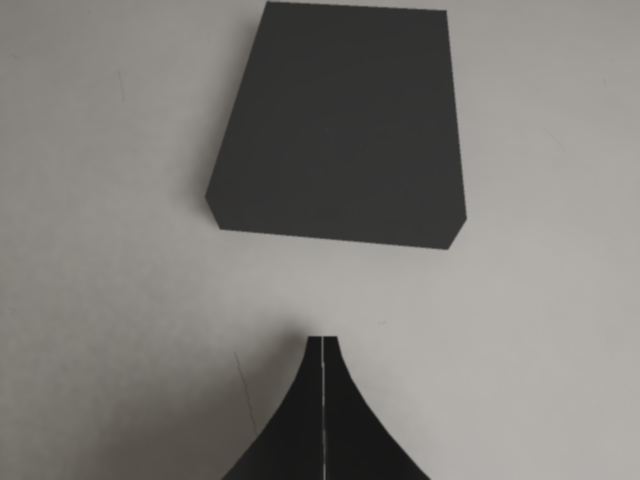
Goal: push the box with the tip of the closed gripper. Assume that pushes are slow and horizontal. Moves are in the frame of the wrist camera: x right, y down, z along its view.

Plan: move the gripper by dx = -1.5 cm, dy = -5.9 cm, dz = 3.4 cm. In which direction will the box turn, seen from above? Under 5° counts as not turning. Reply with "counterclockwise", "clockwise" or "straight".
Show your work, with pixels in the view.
The push goes from [322, 346] to [287, 192].
In the view, it goes mostly up.
The center of mass is at [344, 108].
The push's line passes left of the center of mass.
Pushing up, left of the center of mass, turns it clockwise.
Answer: clockwise

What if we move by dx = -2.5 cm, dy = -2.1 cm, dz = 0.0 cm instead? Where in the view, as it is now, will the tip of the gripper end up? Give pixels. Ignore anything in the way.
[253, 287]
